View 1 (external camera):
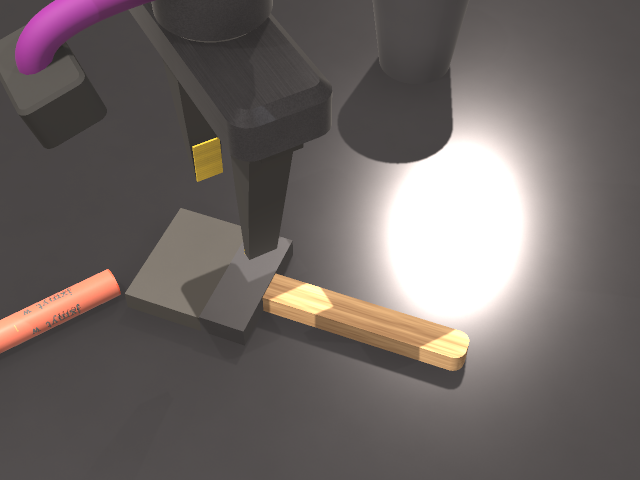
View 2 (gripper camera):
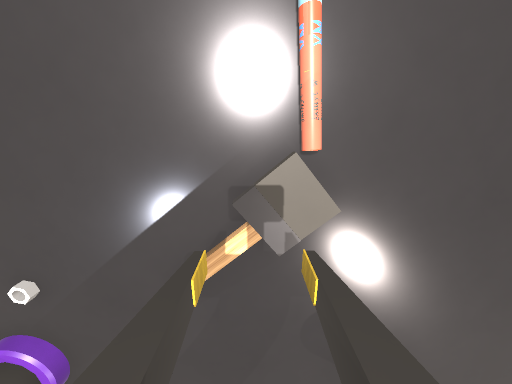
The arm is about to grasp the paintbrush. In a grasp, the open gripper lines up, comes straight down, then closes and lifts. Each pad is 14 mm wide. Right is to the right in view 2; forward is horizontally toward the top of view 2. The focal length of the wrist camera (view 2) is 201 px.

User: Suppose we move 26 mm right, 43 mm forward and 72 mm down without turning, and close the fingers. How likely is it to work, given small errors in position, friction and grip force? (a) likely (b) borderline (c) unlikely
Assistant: c
